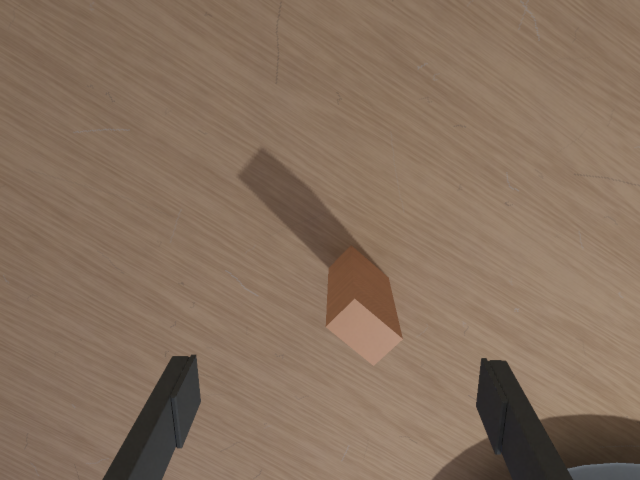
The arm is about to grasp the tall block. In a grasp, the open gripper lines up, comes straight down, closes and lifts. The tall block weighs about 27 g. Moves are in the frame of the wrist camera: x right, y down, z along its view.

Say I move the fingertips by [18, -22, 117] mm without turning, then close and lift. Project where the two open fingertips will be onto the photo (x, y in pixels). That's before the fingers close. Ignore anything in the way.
[296, 265] and [440, 266]

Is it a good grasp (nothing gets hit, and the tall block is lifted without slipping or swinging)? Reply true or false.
false

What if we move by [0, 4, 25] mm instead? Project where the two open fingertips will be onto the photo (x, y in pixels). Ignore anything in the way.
[219, 368] and [451, 371]

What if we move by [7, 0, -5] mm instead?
[225, 383] and [516, 388]

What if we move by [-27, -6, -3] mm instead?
[83, 355] and [365, 359]
